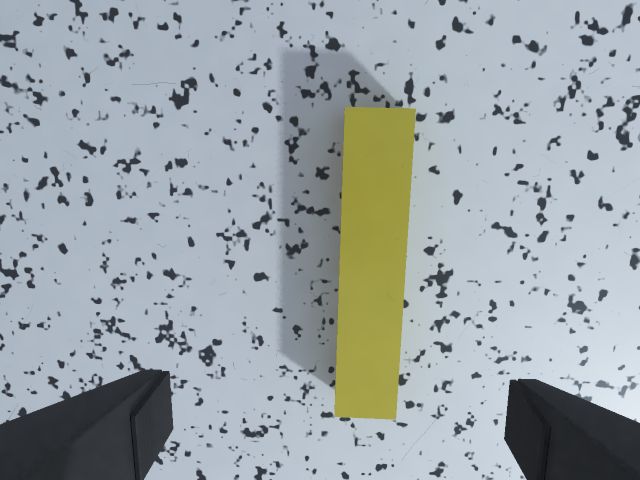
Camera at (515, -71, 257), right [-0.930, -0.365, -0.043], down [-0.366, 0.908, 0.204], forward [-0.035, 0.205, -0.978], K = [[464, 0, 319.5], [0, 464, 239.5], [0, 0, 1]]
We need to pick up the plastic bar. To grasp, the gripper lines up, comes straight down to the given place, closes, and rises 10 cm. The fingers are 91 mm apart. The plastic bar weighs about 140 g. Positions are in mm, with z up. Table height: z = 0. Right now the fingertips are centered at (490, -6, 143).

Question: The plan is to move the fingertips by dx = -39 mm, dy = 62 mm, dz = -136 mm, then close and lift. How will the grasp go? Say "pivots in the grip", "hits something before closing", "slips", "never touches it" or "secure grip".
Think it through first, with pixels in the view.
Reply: Open fingertips: (284, 386) and (438, 390)
Their height above the table: 6 mm
Way in: clear.
The fingers overlap it by 22 mm from their tips.
Width at the pads: 33 mm
Once gripped, the pads press on it head-on.
Weight: about 140 g
Center of mass: (370, 266), 77 mm horizontally from the middle of where it's gripped
The pads can hold that.
Answer: secure grip
